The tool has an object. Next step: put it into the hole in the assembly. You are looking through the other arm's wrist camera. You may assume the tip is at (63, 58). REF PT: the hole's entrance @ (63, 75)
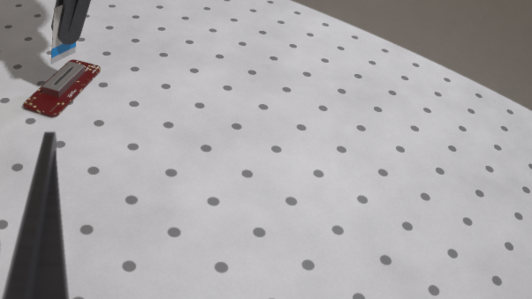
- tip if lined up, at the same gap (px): (62, 59)
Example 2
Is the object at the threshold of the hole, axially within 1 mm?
no
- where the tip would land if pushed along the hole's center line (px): (64, 73)
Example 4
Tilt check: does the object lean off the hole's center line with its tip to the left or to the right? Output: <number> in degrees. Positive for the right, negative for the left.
-7
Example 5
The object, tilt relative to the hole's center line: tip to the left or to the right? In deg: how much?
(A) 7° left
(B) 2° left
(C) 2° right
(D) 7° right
A
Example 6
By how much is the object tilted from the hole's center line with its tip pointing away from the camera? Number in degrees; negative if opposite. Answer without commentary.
0
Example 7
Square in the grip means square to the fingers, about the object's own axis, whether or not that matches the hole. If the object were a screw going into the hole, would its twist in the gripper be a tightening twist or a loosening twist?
It would be a loosening twist of 26 degrees.
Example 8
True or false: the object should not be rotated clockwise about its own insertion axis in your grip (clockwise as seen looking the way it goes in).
False
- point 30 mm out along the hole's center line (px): (61, 29)
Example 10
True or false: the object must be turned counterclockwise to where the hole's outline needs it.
True
